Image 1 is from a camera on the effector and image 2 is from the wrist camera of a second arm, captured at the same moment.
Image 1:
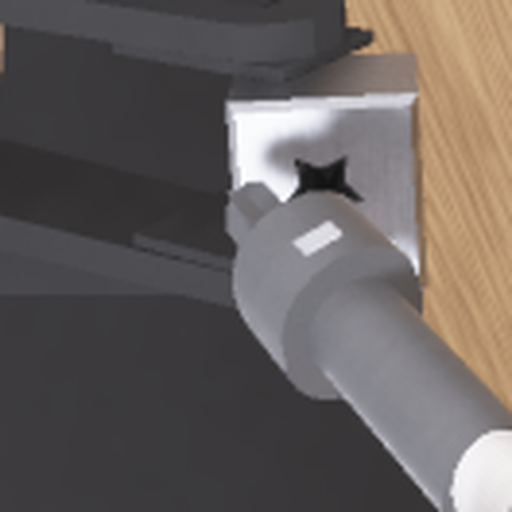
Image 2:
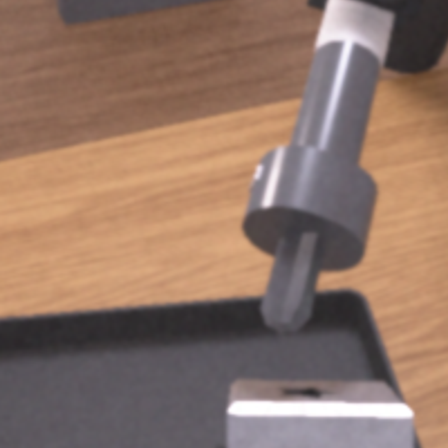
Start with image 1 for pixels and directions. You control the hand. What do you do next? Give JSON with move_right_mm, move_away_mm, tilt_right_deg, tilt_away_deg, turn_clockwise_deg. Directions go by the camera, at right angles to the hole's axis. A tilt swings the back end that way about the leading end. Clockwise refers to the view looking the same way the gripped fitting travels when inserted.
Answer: {"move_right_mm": 8.4, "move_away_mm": 1.9, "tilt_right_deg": -33, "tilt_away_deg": -9, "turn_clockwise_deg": 13}
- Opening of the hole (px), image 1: (322, 190)
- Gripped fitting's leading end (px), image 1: (240, 196)
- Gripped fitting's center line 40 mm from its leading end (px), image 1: (454, 436)
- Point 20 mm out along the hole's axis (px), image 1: (315, 267)
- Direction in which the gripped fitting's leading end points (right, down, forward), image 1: [-0.54, -0.42, 0.73]
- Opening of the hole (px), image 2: (305, 392)
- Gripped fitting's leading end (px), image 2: (280, 326)
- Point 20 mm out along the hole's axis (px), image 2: (304, 242)
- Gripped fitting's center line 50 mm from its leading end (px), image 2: (352, 41)
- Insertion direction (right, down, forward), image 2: [-0.01, 1.00, -0.09]
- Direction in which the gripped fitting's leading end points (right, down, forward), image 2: [-0.27, 0.78, -0.57]
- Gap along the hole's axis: 9 mm
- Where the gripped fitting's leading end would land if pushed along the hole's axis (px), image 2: (280, 402)
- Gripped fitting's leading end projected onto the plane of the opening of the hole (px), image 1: (248, 163)
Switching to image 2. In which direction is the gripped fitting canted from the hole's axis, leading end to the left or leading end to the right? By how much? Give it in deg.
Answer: Left, 13°
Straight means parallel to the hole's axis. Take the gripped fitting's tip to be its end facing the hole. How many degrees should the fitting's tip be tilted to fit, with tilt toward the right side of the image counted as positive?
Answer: 13°
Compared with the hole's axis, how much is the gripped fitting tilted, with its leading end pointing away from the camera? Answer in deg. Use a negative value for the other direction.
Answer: -32
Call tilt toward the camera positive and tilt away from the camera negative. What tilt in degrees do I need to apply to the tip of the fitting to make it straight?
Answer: -32°
